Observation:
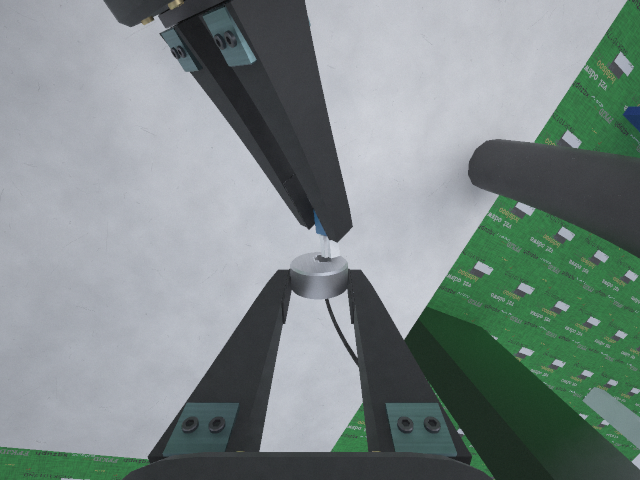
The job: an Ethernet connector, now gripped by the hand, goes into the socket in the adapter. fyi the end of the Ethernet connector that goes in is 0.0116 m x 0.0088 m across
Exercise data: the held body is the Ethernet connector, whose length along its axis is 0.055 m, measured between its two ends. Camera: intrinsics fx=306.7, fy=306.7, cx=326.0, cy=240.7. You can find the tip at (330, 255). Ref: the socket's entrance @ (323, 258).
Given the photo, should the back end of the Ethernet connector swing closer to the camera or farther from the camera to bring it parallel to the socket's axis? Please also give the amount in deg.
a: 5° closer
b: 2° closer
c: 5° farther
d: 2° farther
a
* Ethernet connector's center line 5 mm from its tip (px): (330, 248)
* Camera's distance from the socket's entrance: 20.0 cm
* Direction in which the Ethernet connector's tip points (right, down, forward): [0.10, 0.97, 0.24]
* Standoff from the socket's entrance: 0.9 mm
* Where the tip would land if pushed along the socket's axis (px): (330, 256)
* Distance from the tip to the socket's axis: 5.3 mm
